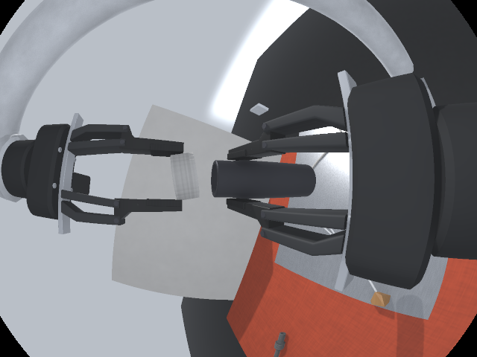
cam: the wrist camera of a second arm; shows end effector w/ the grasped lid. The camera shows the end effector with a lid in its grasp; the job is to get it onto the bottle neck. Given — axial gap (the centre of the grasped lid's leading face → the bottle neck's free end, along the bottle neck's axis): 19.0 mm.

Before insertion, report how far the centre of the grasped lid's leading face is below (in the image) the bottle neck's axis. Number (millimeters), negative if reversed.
-3.5
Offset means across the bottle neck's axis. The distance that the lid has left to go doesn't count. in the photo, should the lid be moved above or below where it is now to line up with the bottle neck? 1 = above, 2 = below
2
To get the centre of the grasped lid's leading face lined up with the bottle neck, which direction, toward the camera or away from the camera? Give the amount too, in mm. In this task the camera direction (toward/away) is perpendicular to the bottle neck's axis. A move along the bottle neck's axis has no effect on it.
Unclear from this view: somewhere between 11.0 mm toward and 12.0 mm away. I'd look again from closer, or from another side.
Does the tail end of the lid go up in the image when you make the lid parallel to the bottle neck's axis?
Yes
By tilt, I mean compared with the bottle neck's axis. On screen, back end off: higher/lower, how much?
Lower, 10.0°
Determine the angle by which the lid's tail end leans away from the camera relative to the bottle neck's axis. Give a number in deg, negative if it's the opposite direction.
0.0
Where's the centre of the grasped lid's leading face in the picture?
(195, 174)
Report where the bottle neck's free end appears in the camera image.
(214, 178)
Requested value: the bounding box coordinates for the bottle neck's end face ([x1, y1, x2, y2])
[211, 160, 217, 196]
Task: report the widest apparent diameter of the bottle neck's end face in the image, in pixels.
36 px
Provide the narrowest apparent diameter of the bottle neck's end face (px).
7 px
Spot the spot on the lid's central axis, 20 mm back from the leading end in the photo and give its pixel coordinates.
(175, 177)
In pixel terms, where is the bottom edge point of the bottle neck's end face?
(213, 196)
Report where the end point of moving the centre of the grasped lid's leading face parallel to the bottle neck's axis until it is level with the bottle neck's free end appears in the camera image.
(214, 175)
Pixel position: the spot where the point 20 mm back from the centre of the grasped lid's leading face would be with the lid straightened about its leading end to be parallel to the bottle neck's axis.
(175, 174)
